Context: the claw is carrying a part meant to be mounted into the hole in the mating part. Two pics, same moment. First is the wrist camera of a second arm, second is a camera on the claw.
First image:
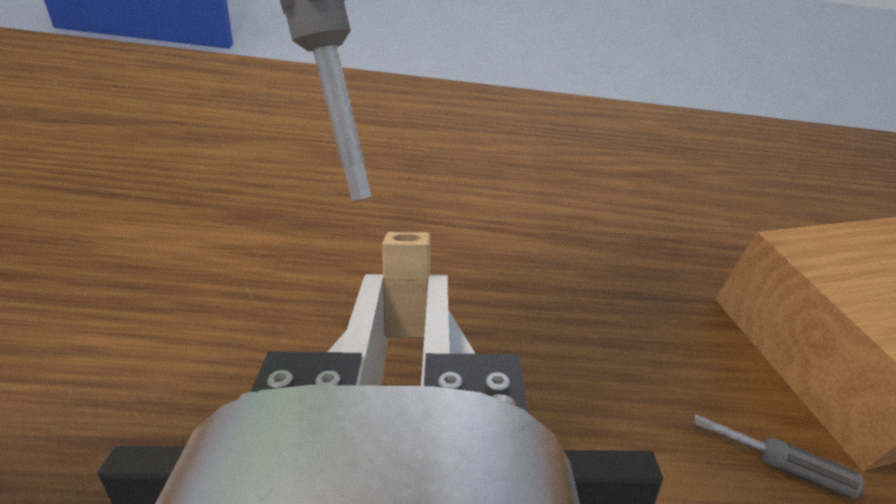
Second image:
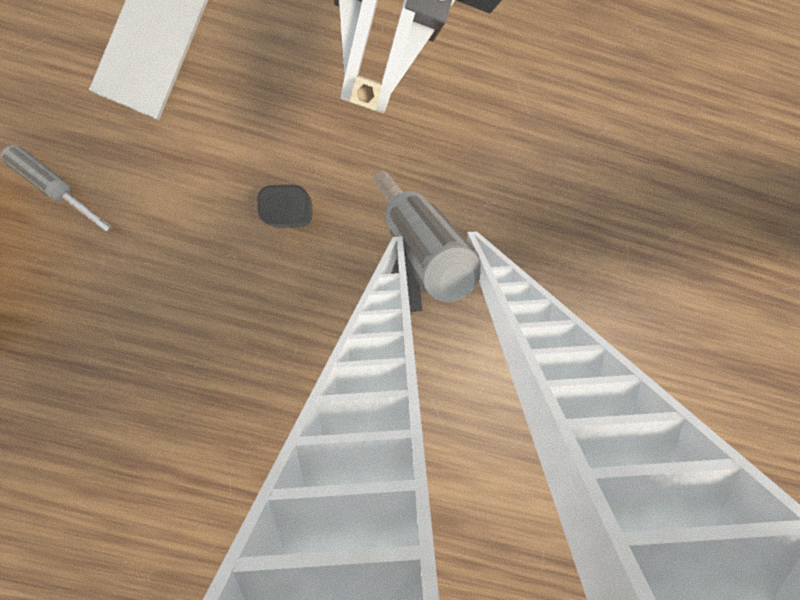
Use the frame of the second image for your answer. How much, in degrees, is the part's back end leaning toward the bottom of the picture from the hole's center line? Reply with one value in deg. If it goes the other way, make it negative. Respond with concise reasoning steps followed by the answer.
Tip at (381,177)
50 mm back along its center line: (412,219)
If it were straight, that would be at (382,210)
The difference has a component of 10.3 px toward the bottom of the picture
At about 3.03 px/mm, that's 10.3 / 3.03 = 3.4 mm
Its back end leans asin(3.4 / 50) = 4° that way, so its tip points toward the top of the picture
Answer: 4
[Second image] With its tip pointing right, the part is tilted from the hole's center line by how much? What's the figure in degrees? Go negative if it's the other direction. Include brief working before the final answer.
Tip at (381,177)
50 mm back along its center line: (412,219)
If it were straight, that would be at (382,210)
The difference has a component of 29.6 px right
At about 3.1 px/mm, that's 29.6 / 3.1 = 9.5 mm
Its back end leans asin(9.5 / 50) = 11° that way, so its tip points left
Answer: -11
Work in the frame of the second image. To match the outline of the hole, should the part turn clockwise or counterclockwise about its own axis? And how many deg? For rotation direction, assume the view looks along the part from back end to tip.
Counterclockwise, 18 degrees
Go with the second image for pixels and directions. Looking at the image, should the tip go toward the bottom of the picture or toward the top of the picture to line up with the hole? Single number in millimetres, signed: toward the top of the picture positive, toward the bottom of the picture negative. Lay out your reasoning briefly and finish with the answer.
Tip at (381,177), hole at (365,93)
Gap along the axis ≈ 3.0 mm
Pushed straight in, it lands at (381,176)
Its miss has a component of 82.3 px toward the bottom of the picture
Scale that way ≈ 2.6 px/mm
Offset = 82.3 / 2.6 = 31.7 mm
Answer: 31.7
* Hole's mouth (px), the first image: (406,237)
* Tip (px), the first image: (361,199)
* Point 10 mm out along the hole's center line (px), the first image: (406,195)
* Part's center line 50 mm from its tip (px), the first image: (315,10)
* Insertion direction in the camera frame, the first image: [-0.01, 0.96, 0.30]
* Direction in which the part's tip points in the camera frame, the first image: [0.19, 0.94, 0.29]
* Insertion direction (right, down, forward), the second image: [-0.05, -0.44, 0.89]
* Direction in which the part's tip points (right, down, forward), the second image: [-0.24, -0.49, 0.84]
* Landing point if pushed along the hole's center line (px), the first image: (362,209)
